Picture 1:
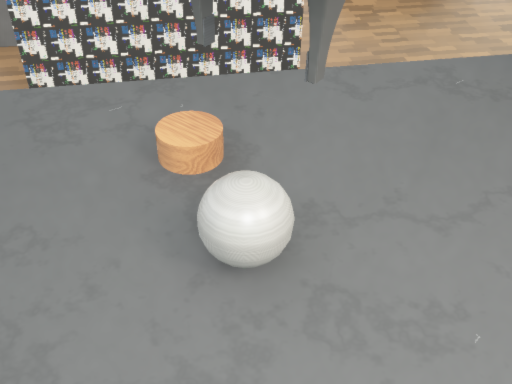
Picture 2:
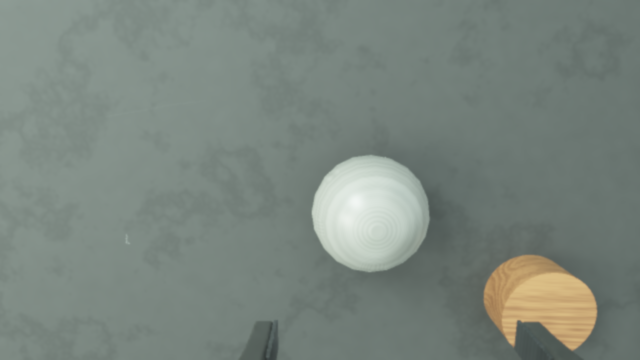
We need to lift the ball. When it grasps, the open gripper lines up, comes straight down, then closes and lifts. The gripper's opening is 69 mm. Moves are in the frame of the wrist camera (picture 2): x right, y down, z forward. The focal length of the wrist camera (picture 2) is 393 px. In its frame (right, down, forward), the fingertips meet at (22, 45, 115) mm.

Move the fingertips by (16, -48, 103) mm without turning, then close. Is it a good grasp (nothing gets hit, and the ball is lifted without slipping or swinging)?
No.

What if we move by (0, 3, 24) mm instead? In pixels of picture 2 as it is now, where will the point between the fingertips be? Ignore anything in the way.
(382, 315)
